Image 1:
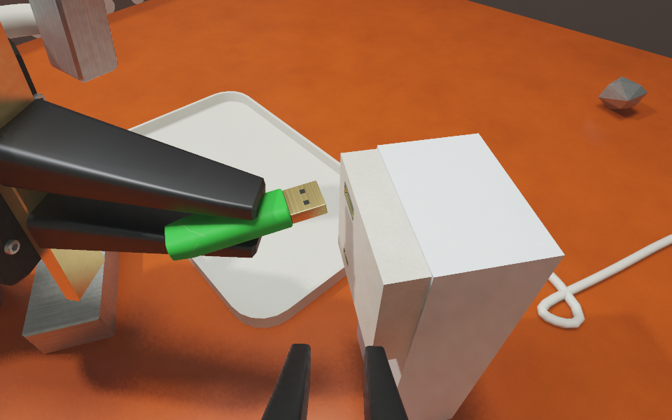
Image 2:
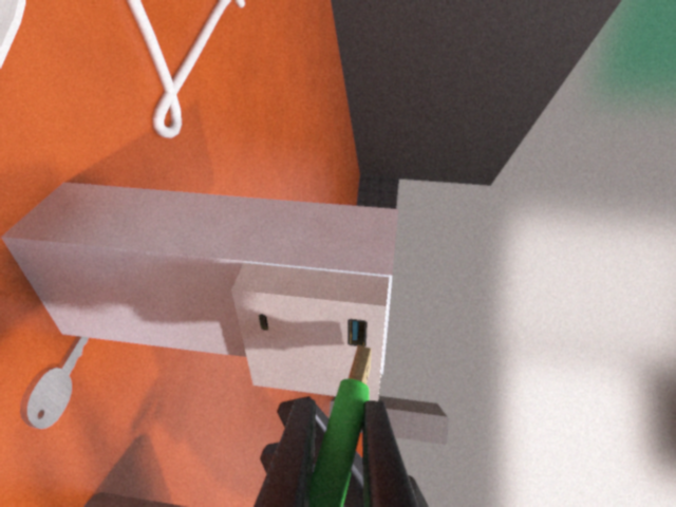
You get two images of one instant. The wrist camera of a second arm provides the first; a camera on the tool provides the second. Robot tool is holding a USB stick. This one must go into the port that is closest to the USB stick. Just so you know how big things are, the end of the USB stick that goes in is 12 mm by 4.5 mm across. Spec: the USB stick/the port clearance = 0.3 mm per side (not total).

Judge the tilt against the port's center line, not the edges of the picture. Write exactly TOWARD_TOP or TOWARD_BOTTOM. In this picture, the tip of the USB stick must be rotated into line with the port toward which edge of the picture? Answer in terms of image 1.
TOWARD_BOTTOM
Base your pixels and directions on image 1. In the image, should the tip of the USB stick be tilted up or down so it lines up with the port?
down
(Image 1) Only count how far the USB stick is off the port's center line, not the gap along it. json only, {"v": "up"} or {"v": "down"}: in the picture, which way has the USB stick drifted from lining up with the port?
{"v": "up"}
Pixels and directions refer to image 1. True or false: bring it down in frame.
True
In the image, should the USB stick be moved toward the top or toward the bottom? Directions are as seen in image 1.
Bottom
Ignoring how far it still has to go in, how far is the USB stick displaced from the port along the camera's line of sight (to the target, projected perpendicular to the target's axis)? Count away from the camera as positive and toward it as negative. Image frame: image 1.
-2 mm
